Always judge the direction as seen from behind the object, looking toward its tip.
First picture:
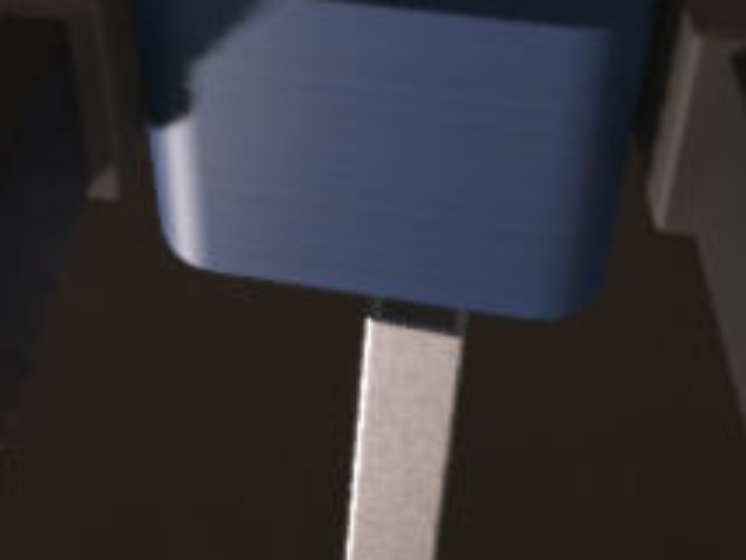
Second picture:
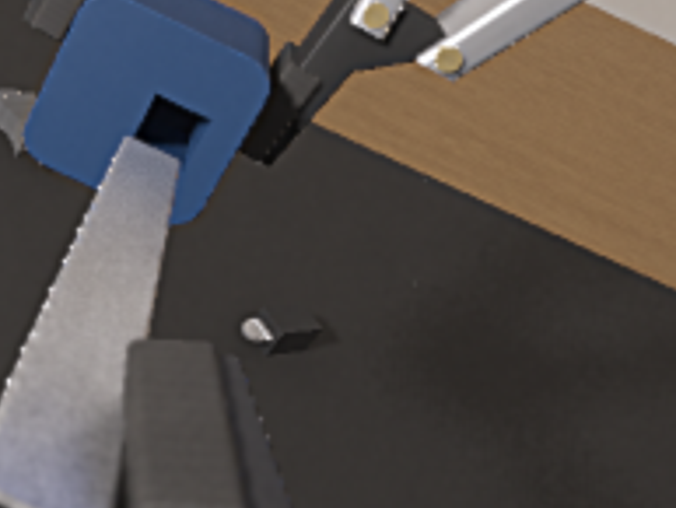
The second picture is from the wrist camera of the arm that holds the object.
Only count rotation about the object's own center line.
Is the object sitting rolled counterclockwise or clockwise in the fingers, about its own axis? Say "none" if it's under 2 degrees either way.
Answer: clockwise
